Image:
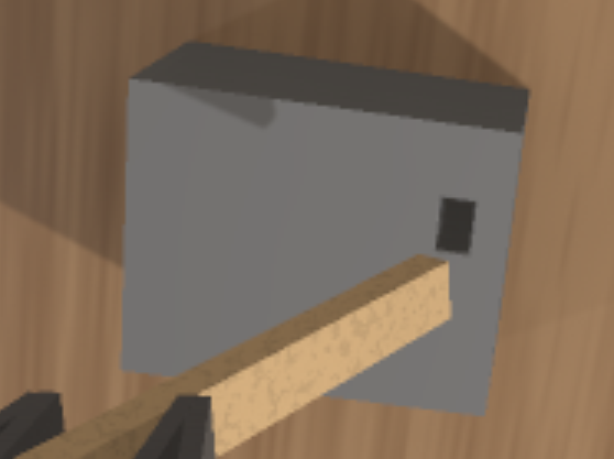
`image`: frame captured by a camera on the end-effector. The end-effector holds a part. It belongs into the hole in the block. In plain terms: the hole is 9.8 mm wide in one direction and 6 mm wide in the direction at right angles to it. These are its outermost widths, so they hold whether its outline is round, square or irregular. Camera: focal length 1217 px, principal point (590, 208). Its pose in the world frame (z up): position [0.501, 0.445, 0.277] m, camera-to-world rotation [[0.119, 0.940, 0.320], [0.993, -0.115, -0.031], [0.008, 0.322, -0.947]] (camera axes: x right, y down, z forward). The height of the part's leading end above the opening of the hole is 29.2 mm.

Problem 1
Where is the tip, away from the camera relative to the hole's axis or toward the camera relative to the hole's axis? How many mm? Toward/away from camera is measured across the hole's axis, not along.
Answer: Toward, 0.6 mm
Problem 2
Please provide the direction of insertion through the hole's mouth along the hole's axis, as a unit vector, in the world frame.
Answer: [0.00, 0.00, -1.00]
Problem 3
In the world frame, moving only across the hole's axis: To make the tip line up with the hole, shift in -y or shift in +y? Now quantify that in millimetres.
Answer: +y, 0.1 mm
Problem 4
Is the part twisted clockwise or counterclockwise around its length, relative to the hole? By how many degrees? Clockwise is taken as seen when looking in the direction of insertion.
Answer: Counterclockwise, 6.8 degrees
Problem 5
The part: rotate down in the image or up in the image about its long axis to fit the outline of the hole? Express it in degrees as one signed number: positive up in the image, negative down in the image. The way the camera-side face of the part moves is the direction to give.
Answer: -6.8
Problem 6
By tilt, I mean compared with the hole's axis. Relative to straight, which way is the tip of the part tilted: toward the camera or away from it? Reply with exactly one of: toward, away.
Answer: toward
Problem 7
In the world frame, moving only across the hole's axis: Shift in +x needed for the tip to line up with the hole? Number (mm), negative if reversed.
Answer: 0.7
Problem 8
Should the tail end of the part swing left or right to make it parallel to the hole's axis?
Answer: Right
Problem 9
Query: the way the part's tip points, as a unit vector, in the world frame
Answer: [0.06, 0.50, -0.86]
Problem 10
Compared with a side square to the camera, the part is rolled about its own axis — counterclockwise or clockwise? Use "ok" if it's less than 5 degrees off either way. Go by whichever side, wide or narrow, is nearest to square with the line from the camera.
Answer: Clockwise
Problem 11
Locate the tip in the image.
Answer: (434, 286)
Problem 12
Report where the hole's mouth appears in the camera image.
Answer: (454, 226)
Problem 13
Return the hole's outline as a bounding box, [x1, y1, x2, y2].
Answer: [434, 197, 474, 254]
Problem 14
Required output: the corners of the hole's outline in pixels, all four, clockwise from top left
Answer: (440, 197), (474, 202), (468, 254), (434, 249)
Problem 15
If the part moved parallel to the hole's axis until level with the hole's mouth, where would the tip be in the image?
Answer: (453, 222)
